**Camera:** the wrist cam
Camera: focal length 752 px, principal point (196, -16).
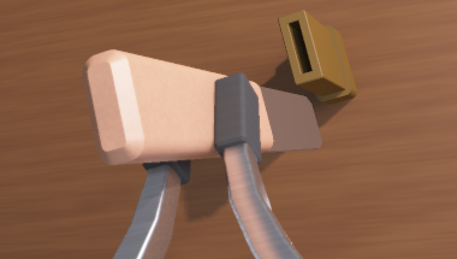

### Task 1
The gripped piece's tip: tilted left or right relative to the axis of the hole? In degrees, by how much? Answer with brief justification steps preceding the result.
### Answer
Tip at (315, 123)
50 mm back along its center line: (273, 119)
If it were straight, that would be at (273, 111)
The difference has a component of 0.1 px left
At about 3.73 px/mm, that's 0.1 / 3.73 = 0.0 mm
Its rear end leans asin(0.0 / 50) = 0° that way
Final answer: 0°
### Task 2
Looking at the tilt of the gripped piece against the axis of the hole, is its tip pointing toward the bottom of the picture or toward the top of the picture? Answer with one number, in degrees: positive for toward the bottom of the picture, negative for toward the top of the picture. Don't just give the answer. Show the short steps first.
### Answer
Tip at (315, 123)
50 mm back along its center line: (273, 119)
If it were straight, that would be at (273, 111)
The difference has a component of 7.9 px toward the bottom of the picture
At about 3.91 px/mm, that's 7.9 / 3.91 = 2.0 mm
Its rear end leans asin(2.0 / 50) = 2° that way, so its tip points toward the top of the picture
Final answer: -2
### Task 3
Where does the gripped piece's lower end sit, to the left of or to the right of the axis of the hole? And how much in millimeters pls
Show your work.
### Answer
Tip at (315, 123), hole at (299, 46)
Gap along the axis ≈ 8.6 mm
Pushed straight in, it lands at (321, 124)
Its miss has a component of 18.8 px right
Scale that way ≈ 2.93 px/mm
Offset = 18.8 / 2.93 = 6.4 mm
Final answer: right, 6.4 mm
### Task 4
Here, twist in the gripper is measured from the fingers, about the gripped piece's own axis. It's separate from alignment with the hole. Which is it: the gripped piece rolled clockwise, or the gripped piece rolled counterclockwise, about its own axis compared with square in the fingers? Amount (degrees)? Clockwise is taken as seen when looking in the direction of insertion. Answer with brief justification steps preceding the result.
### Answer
Across its tip, its midline runs from (310, 104) to (321, 142)
Square in the fingers, that would run from (310, 104) to (321, 142)
So it's rolled about 0°
Final answer: 0°
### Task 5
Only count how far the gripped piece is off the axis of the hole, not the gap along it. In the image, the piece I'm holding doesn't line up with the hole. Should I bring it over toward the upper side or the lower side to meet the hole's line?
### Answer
upper
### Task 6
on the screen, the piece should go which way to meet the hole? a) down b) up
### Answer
b
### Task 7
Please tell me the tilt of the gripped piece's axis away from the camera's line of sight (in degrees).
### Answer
12°
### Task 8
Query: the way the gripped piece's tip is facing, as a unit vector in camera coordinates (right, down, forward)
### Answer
[0.36, 0.19, 0.91]
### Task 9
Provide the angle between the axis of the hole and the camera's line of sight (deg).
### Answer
16°
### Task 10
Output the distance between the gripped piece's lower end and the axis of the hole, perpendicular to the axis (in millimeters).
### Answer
27.1 mm
